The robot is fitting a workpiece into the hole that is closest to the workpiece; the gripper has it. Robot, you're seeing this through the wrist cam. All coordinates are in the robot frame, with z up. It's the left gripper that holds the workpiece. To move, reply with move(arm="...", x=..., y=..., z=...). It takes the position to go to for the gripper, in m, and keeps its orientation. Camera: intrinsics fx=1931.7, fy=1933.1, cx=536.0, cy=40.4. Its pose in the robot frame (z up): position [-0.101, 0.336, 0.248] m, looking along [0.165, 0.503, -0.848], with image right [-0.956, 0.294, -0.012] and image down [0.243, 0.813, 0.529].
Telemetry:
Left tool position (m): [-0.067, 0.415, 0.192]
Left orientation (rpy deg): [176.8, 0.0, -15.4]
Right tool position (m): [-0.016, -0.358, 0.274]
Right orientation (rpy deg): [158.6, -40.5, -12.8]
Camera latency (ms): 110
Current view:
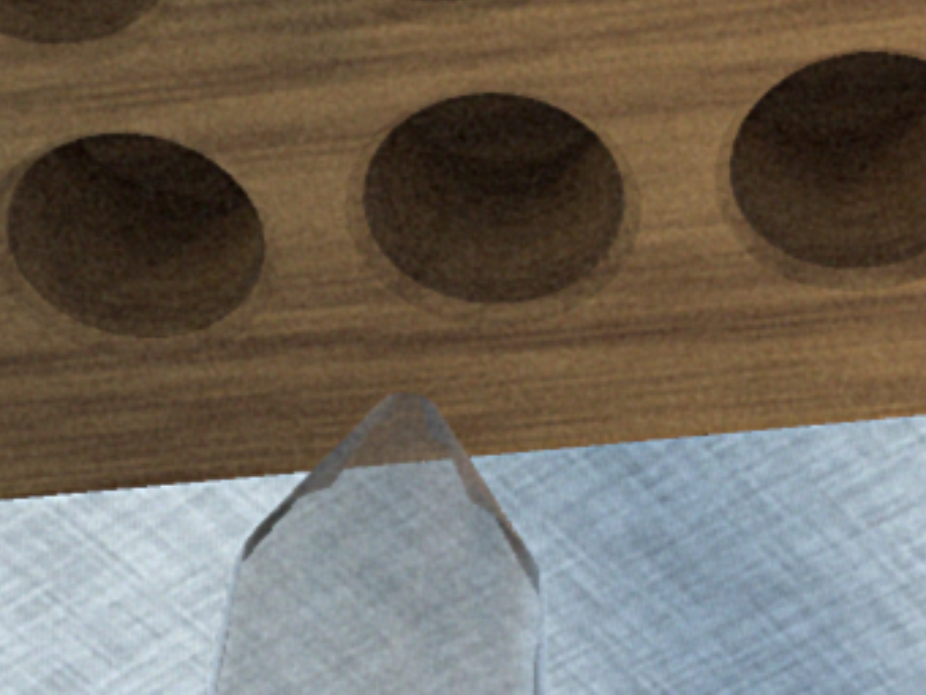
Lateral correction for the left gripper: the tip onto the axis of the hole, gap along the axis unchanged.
move(arm="left", x=-0.071, y=0.418, z=0.192)
